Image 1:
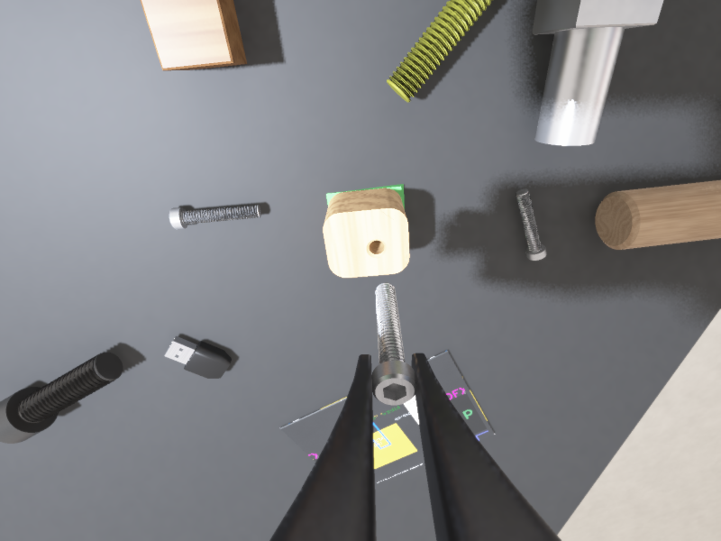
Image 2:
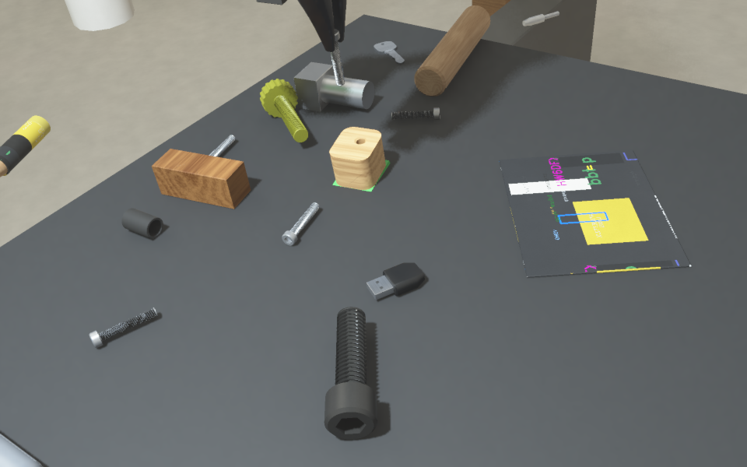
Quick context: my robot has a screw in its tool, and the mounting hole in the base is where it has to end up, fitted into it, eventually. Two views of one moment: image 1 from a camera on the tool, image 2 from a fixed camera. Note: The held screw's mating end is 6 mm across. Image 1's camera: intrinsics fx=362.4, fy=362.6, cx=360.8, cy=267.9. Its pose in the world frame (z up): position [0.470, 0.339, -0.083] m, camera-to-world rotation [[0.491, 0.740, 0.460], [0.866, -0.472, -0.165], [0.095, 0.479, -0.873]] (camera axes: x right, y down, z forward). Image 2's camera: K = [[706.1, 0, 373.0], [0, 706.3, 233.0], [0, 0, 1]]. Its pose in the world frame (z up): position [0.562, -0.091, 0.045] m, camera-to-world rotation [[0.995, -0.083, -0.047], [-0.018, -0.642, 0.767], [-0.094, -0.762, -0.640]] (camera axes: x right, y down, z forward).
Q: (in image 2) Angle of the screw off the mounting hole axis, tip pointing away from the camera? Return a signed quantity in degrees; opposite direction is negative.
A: 1
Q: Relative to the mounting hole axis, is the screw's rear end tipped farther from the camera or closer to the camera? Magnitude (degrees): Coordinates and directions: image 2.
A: closer, 1°
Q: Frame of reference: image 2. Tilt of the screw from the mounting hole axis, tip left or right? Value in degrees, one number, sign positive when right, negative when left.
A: -1
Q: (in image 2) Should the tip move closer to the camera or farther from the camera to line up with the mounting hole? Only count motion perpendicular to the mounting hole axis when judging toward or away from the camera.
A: closer
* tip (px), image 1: (385, 290)
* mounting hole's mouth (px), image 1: (376, 248)
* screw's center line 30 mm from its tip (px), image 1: (392, 365)
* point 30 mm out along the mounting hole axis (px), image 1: (379, 287)
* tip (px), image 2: (340, 83)
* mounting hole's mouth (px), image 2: (360, 140)
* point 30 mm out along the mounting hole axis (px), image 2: (354, 104)
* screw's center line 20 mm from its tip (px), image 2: (335, 56)
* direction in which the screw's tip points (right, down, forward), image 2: [0.12, 0.69, 0.71]
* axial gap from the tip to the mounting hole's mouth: 44.1 mm
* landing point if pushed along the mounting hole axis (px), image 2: (351, 137)
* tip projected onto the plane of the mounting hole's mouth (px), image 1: (379, 230)
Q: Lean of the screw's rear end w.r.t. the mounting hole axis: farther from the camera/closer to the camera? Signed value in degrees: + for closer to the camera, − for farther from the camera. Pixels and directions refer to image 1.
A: -1
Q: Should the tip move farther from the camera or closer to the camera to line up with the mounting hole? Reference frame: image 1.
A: farther
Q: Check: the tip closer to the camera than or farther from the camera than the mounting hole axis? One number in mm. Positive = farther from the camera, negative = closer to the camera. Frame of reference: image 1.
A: -7.9
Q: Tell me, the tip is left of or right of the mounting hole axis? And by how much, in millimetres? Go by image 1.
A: right, 1.6 mm
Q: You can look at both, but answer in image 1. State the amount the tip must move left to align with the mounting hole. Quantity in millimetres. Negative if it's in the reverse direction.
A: 1.6
